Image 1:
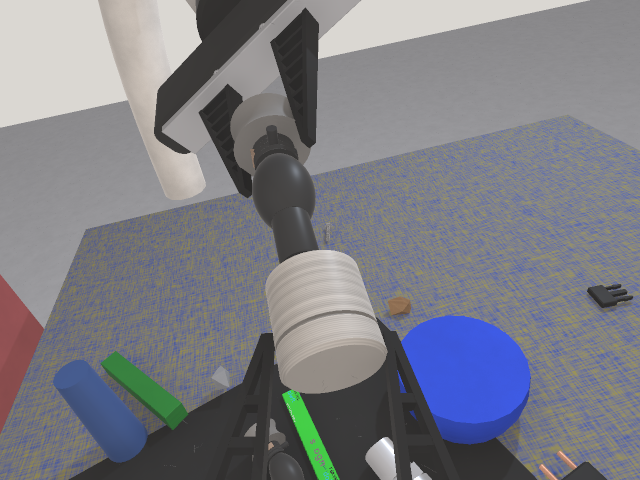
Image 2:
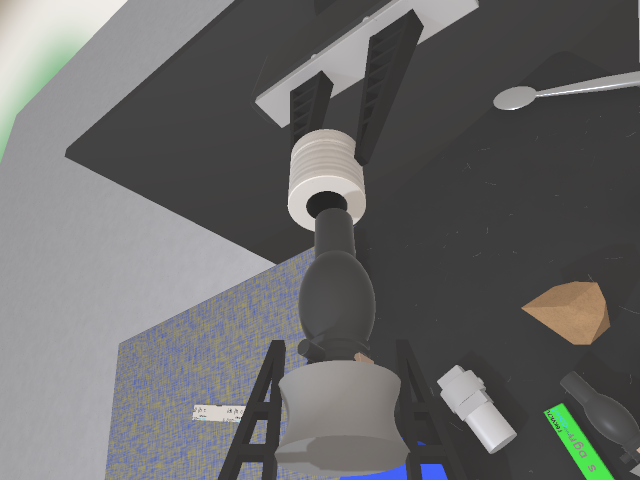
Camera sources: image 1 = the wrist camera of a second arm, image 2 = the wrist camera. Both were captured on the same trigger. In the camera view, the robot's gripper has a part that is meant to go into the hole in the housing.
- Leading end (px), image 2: x=333, y=221
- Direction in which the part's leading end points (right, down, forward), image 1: [0.22, 0.73, -0.65]
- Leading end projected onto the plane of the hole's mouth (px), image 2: x=333, y=206
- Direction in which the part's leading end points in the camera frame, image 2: [0.00, -0.74, 0.67]
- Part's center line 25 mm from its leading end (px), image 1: x=288, y=211
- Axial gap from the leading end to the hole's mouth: 8.0 mm
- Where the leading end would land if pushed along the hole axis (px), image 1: x=306, y=284
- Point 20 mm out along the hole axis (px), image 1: x=300, y=234
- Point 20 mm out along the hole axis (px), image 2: x=327, y=246
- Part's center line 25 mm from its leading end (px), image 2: x=335, y=275
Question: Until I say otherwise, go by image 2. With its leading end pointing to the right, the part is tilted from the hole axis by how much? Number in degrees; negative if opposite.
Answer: -0.1
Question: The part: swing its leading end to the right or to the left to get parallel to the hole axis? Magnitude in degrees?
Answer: 0.1° right
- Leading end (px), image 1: x=301, y=264
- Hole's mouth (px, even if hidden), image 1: x=312, y=280
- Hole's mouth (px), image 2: x=326, y=206
